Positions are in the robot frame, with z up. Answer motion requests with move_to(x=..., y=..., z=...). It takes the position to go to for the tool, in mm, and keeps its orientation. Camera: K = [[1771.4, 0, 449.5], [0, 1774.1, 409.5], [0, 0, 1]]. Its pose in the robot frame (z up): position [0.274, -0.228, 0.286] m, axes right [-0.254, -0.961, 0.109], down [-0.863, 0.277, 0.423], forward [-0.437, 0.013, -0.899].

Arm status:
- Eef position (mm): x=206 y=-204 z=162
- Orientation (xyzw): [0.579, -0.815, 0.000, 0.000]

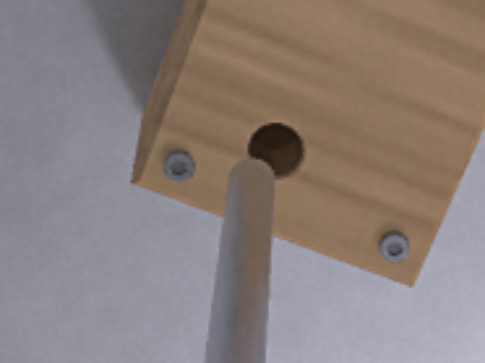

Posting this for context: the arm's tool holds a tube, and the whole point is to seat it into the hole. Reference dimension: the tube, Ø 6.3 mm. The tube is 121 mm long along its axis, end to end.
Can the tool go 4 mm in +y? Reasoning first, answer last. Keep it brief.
Now at x=206 y=-204 z=162
Move by x=0 y=4 z=0
x: 206 + 0 = 206
y: -204 + 4 = -200
z: 162 + 0 = 162
Answer: move_to(x=206, y=-200, z=162)
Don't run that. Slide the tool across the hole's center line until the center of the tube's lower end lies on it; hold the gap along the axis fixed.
move_to(x=203, y=-207, z=162)
